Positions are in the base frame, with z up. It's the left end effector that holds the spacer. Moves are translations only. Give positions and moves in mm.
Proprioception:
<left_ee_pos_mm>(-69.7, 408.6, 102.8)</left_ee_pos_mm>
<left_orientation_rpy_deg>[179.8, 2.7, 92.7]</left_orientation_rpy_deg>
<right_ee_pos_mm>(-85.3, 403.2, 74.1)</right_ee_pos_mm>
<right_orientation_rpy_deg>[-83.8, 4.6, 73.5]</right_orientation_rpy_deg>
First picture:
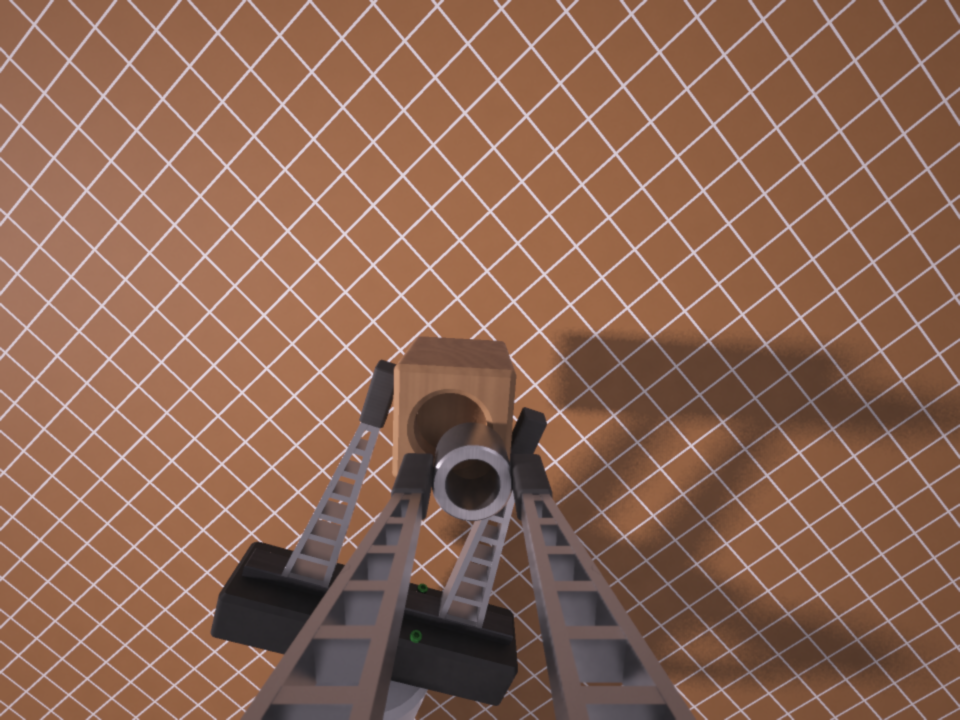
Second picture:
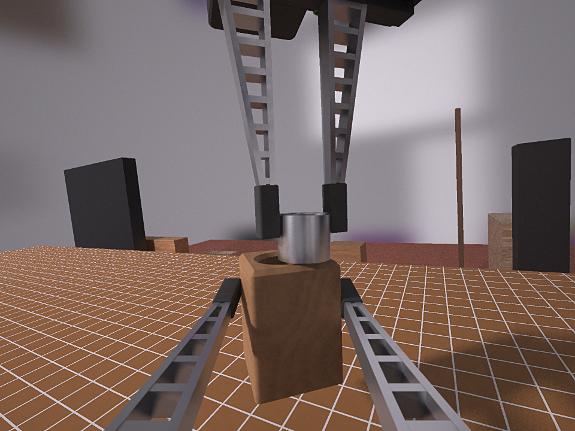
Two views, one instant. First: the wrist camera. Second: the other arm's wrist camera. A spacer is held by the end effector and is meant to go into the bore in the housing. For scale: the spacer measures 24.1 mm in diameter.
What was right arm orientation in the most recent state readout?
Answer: [-83.8, 4.6, 73.5]
